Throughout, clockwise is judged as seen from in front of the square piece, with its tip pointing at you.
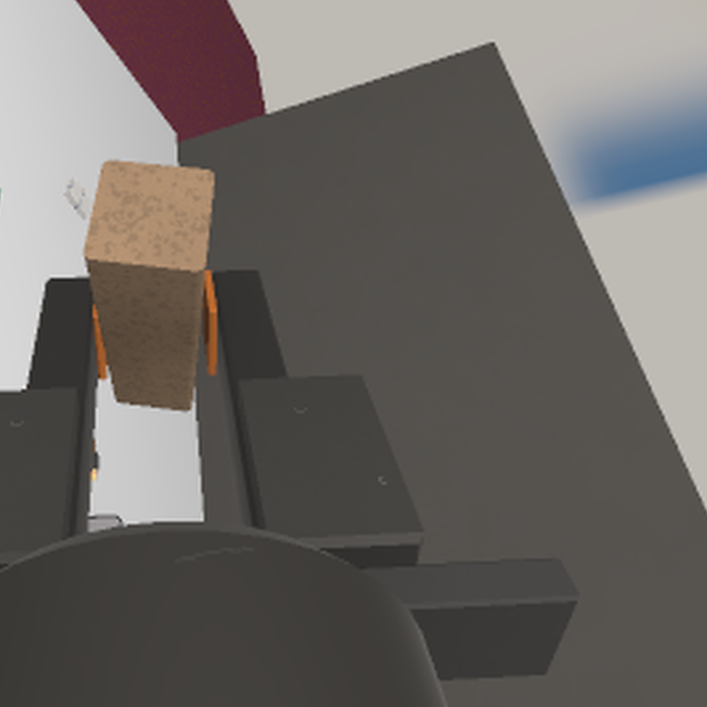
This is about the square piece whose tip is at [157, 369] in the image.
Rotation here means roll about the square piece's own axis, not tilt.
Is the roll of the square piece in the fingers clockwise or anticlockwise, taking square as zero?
Anticlockwise
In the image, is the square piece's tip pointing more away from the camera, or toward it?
Away
